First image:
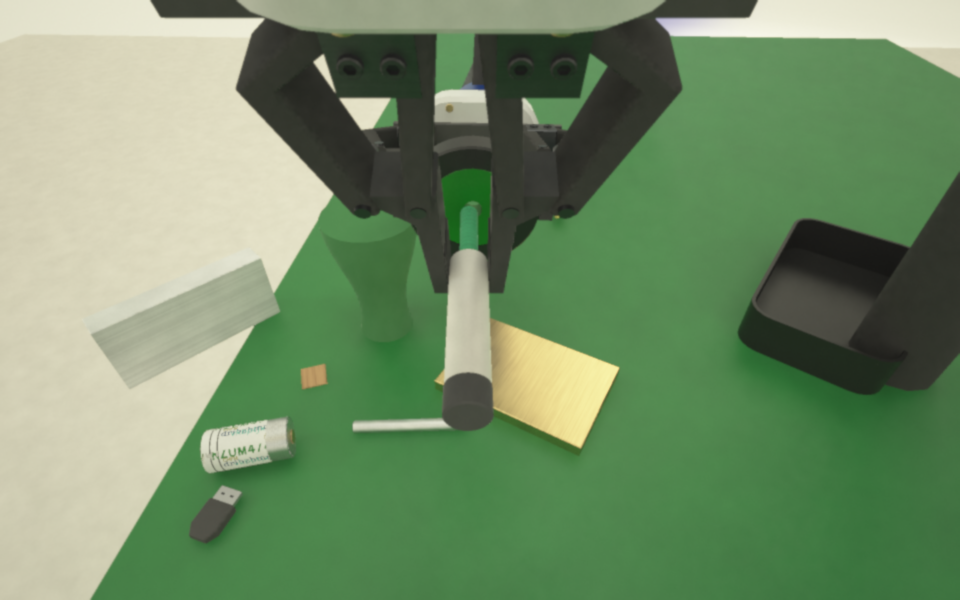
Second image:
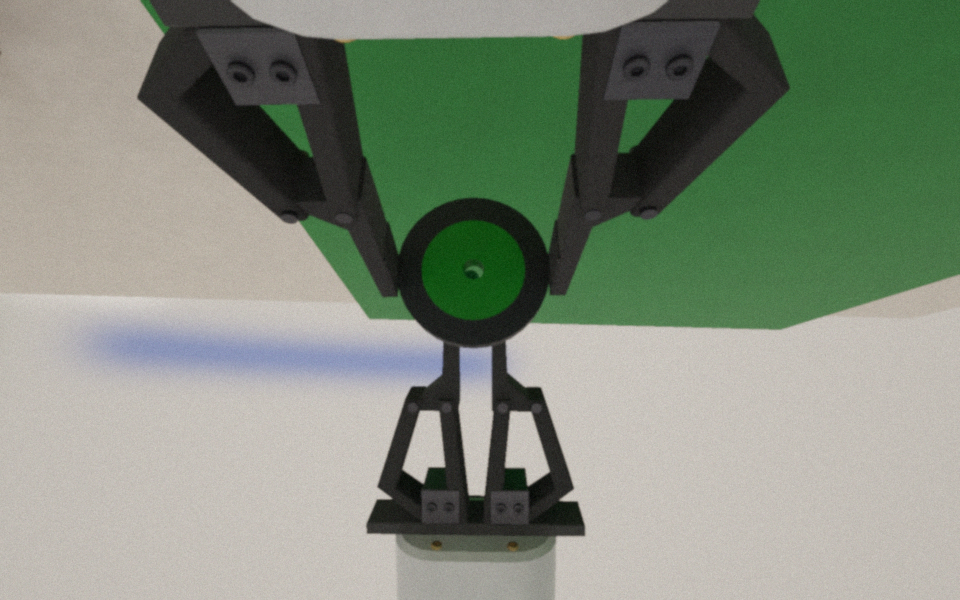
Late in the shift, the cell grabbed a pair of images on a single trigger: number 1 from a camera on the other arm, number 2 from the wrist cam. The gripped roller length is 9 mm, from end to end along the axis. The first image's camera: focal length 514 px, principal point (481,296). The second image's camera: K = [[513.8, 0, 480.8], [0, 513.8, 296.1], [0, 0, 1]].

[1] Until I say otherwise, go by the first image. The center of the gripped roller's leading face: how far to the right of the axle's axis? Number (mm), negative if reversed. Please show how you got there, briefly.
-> Leading end at (472,209), axle at (469,211)
Gap along the axis ≈ 1.6 mm
Pushed straight on, it lands at (472,211)
Its miss has a component of 3.7 px right
Scale that way ≈ 2.42 px/mm
Offset = 3.7 / 2.42 = 1.5 mm
Answer: +1.5
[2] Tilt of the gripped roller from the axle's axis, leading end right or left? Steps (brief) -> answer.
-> Leading end at (472,209)
10 mm back along its center line: (473,196)
If it were straight, that would be at (472,196)
The difference has a component of 0.6 px right
At about 2.33 px/mm, that's 0.6 / 2.33 = 0.3 mm
Its back end leans asin(0.3 / 10) = 2° that way, so its leading end points left
Answer: Left
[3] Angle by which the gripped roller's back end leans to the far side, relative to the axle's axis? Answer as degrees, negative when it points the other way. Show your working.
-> Leading end at (472,209)
10 mm back along its center line: (473,196)
If it were straight, that would be at (472,196)
The difference has a component of 0.2 px to the far side
At about 2.0 px/mm, that's 0.2 / 2.0 = 0.1 mm
Its back end leans asin(0.1 / 10) = 1° that way, so its leading end points to the near side
Answer: +1
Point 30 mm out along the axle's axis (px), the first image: (469,174)
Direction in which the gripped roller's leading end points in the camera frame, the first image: [-0.01, 0.68, -0.73]
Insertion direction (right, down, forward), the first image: [0.01, 0.69, -0.73]
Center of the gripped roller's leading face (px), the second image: (473,275)
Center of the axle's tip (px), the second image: (470,277)
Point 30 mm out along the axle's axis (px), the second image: (464,254)
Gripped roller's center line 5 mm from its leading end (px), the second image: (473,272)
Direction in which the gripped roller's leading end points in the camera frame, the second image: [0.01, 0.22, 0.97]
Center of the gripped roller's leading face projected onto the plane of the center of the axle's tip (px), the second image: (474,276)
